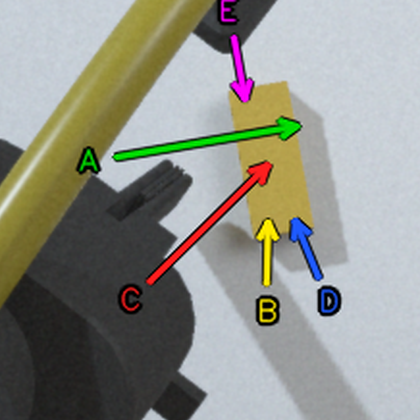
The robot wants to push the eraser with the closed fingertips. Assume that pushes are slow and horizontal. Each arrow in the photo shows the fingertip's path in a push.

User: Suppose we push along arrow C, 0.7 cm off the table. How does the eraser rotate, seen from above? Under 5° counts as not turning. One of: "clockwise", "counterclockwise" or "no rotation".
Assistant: counterclockwise
